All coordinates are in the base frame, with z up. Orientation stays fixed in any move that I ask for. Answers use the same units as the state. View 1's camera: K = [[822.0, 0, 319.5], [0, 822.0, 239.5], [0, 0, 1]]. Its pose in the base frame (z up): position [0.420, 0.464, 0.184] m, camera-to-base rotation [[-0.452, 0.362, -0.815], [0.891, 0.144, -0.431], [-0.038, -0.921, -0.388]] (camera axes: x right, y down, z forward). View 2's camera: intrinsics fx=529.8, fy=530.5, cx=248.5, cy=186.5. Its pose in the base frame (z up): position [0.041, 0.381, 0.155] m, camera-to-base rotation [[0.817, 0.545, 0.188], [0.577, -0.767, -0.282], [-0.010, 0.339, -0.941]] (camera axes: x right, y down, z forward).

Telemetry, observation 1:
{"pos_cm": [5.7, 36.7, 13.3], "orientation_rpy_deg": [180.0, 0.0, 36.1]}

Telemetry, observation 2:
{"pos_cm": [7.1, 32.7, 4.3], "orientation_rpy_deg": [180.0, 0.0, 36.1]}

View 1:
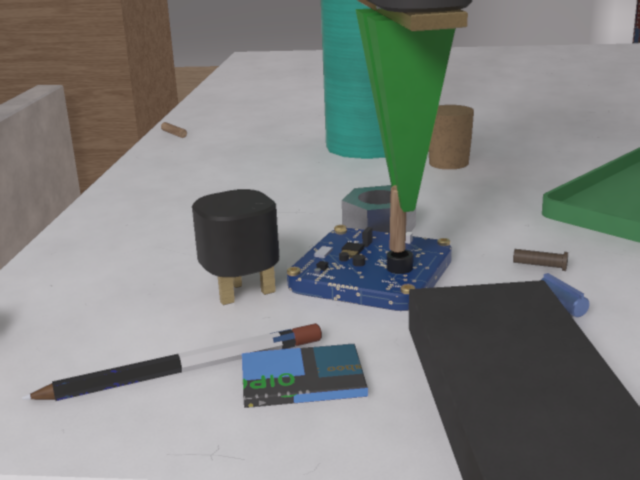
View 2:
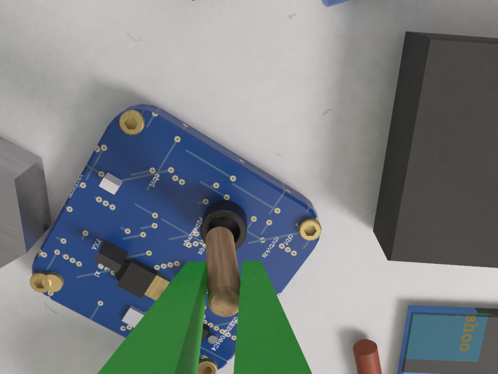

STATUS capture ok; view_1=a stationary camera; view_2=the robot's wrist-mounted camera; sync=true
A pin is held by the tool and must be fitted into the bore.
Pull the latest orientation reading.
[180.0, 0.0, 36.1]
